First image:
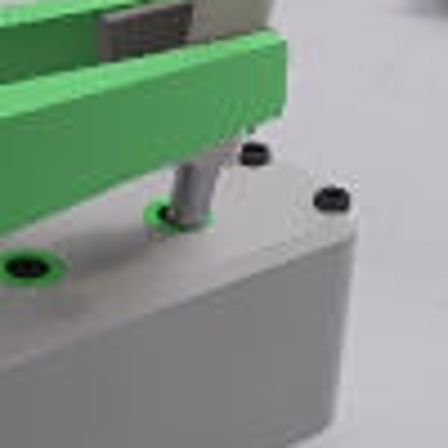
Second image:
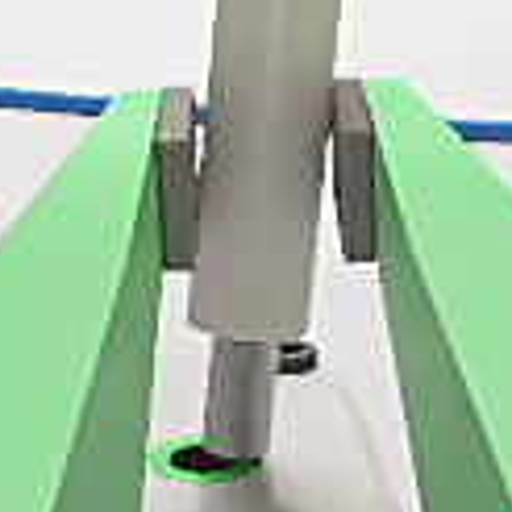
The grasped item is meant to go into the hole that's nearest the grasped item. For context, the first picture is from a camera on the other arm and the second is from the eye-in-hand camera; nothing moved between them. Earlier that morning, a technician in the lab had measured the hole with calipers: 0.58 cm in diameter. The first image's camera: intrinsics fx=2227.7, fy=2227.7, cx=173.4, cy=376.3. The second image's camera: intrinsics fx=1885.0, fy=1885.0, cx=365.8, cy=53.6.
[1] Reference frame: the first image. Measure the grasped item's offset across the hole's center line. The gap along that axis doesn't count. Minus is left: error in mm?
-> 1.1 mm
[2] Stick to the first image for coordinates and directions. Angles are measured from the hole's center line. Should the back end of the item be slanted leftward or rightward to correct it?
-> It should be slanted leftward.
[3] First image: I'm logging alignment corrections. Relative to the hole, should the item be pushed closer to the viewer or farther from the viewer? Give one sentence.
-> It should be pushed farther from the viewer.
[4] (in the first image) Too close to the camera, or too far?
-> Too close.
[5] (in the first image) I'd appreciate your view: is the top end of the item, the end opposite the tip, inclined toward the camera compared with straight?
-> Yes
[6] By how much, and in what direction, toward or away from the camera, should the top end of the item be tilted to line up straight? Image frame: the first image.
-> 2° away from the camera
